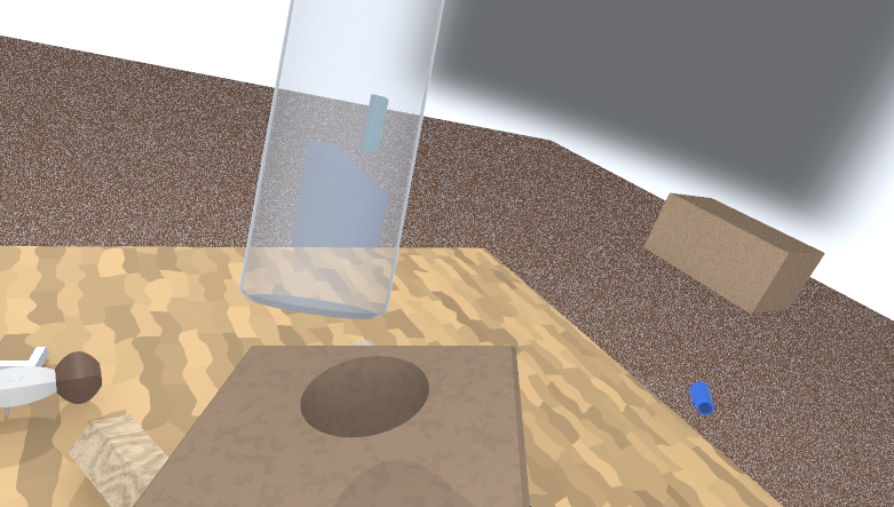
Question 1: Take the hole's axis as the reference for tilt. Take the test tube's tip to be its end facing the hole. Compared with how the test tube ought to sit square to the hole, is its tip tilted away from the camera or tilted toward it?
Toward it
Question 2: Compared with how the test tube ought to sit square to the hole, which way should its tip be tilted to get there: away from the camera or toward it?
Away from the camera
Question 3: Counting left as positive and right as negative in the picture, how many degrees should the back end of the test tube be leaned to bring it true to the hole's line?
18.0°
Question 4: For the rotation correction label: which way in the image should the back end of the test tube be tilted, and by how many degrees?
Left, 18.0°
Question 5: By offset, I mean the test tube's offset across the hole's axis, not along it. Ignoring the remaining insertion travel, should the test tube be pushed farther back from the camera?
Yes.
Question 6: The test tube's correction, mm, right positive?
5.7 mm
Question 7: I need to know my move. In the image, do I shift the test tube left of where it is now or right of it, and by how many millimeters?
Right of it, 5.7 mm
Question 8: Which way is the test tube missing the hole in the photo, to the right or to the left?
It's missing it to the left.
